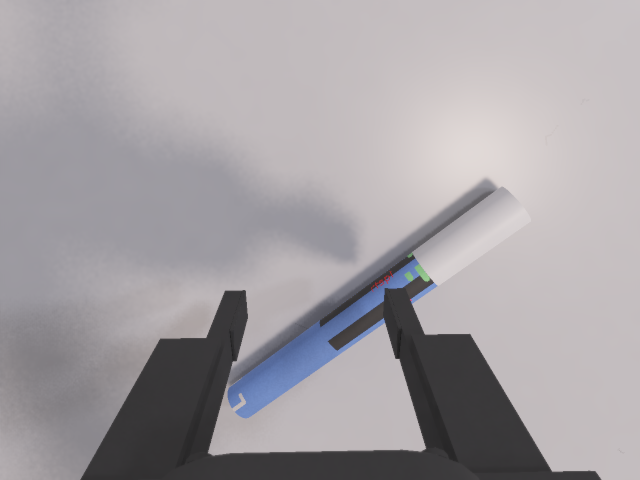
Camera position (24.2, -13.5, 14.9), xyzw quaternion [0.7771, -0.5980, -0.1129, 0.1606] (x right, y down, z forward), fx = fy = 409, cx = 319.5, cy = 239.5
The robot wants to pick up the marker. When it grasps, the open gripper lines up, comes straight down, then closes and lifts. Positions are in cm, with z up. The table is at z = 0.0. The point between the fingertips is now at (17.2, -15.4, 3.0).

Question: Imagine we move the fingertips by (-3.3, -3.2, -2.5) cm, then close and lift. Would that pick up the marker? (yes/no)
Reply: no

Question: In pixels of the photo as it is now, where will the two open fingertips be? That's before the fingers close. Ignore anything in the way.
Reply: (313, 353) and (419, 351)

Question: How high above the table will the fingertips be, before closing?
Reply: 0.5 cm

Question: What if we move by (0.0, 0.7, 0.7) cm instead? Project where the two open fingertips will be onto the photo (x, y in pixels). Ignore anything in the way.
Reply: (222, 310) and (367, 308)

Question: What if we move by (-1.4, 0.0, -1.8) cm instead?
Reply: (247, 308) and (364, 307)

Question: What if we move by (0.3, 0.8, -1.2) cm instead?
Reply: (230, 275) and (358, 273)
